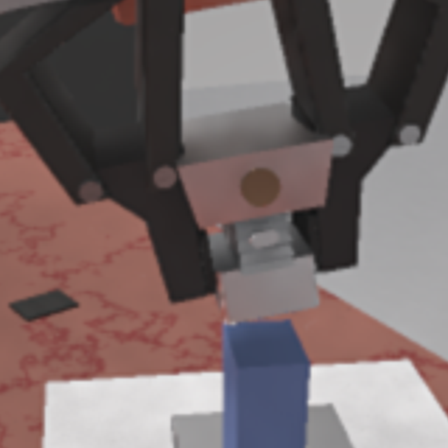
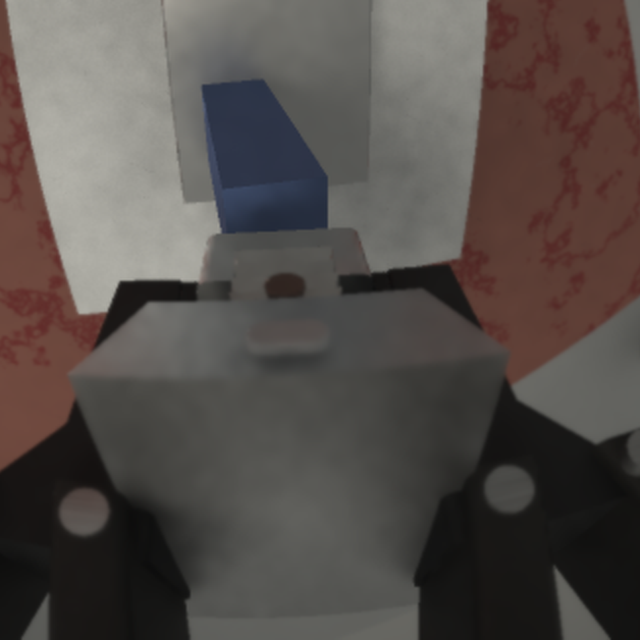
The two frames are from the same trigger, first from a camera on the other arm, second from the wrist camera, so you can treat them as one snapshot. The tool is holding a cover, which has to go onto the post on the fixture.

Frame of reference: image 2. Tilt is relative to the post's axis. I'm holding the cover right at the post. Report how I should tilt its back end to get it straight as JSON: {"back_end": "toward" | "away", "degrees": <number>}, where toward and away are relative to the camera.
{"back_end": "away", "degrees": 5.6}
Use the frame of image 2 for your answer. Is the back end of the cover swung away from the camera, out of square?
No
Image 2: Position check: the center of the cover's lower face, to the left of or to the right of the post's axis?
left
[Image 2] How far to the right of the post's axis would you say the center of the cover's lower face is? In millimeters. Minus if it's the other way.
-2.3
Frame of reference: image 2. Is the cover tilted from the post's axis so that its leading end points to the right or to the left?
right
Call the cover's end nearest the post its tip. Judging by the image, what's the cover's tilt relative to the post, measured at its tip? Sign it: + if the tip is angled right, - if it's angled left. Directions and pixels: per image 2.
8.8°
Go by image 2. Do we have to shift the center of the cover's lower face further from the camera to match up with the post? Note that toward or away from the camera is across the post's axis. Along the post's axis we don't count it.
no
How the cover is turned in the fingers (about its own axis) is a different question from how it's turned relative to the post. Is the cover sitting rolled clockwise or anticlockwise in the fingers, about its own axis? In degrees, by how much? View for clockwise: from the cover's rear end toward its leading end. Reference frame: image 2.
0.0°
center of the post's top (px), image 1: (265, 342)
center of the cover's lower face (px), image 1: (262, 294)
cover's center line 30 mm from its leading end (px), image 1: (244, 170)
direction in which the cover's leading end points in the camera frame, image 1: [0.08, 0.88, 0.47]
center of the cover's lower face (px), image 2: (286, 308)
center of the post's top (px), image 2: (278, 243)
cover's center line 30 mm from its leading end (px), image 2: (294, 469)
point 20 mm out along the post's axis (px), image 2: (305, 317)
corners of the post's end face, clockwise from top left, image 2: (222, 189), (327, 176), (327, 288), (234, 303)
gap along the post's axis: 14.3 mm
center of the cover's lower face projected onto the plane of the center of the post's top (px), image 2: (269, 257)
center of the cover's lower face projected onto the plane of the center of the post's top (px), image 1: (260, 348)
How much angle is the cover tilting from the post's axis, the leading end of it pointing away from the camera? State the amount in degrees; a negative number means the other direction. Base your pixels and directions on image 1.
-1.5
